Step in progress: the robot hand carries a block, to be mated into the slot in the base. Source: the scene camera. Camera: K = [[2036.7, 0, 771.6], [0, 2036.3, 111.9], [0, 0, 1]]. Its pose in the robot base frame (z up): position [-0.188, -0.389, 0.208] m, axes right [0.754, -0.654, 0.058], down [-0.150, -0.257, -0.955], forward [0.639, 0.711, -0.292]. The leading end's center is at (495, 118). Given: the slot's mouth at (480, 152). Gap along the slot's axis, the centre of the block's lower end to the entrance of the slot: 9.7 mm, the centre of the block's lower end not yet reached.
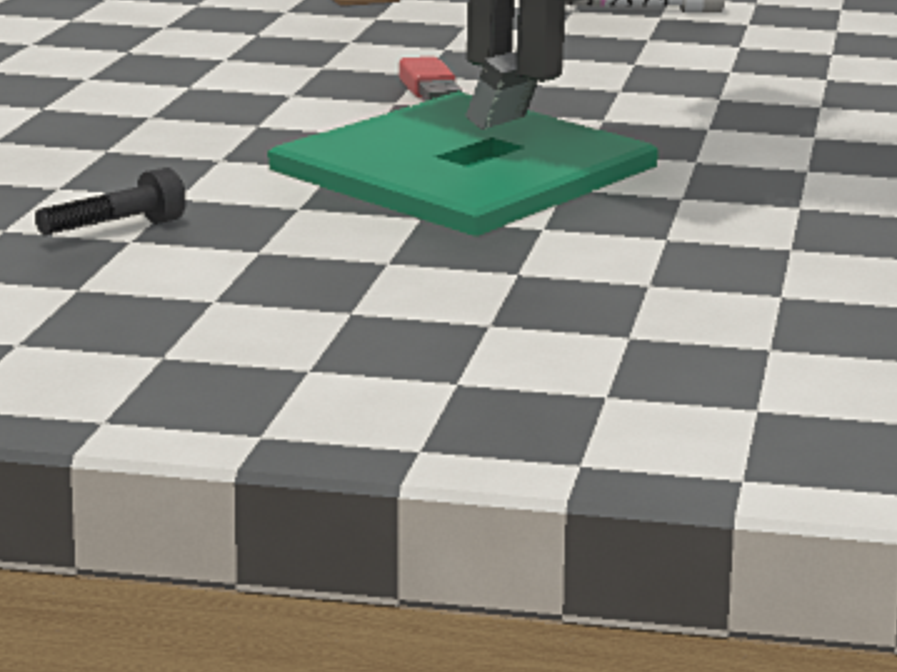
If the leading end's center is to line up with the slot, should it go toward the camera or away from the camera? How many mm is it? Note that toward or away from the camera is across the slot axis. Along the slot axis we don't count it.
Unclear from this view: somewhere between 7.0 mm toward and 4.0 mm away. I'd look again from closer, or from another side.

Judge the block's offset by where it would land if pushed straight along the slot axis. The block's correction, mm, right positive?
-4.2 mm

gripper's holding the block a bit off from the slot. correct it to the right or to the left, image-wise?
to the left

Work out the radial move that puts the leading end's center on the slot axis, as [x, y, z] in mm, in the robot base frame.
[-5.7, -0.9, 0.0]

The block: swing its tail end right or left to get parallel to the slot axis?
Left

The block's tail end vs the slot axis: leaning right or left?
Right

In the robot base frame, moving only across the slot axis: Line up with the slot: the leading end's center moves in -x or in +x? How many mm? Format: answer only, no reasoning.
-x, 5.7 mm

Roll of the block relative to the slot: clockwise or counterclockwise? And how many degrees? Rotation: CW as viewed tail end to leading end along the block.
0°

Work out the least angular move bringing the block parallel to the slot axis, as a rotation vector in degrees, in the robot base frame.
[-20, -6, 0]

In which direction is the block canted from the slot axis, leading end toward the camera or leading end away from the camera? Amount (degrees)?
Away, 14°

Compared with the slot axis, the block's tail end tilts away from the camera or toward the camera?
Toward
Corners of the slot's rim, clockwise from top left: (433, 156), (492, 137), (527, 147), (468, 167)
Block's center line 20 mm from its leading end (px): (514, 65)
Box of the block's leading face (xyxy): [468, 107, 521, 129]
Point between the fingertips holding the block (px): (513, 71)
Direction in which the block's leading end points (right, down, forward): [-0.35, 0.82, 0.45]
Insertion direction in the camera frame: [-0.06, 0.95, 0.29]
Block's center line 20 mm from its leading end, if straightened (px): (496, 56)
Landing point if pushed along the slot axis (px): (494, 148)
